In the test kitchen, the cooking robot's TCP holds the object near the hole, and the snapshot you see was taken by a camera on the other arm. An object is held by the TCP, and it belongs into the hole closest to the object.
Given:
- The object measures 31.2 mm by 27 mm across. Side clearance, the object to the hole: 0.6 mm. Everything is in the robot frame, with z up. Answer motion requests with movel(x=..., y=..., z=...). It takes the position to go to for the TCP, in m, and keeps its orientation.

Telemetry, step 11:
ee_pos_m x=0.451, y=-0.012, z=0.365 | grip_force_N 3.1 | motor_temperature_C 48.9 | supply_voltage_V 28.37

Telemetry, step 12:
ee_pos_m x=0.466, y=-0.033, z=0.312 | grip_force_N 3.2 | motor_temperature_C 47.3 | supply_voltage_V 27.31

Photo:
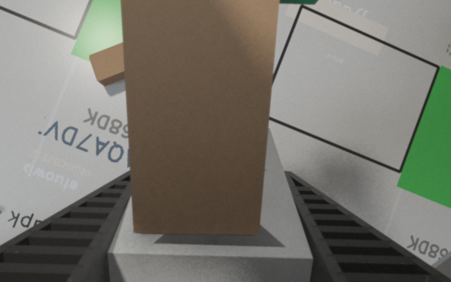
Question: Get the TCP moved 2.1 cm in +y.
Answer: movel(x=0.466, y=-0.012, z=0.312)
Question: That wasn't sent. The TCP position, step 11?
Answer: x=0.451, y=-0.012, z=0.365
